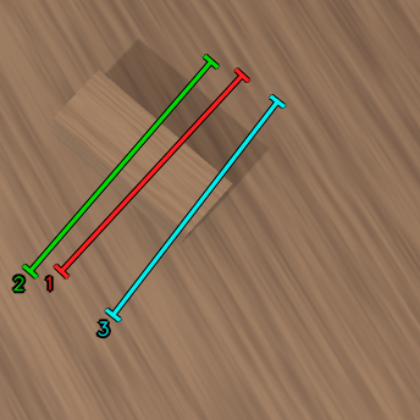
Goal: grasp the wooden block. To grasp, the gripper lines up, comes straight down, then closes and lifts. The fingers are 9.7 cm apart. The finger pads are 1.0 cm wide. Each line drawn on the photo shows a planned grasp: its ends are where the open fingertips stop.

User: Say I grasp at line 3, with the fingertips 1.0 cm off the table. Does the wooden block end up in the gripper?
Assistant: Yes
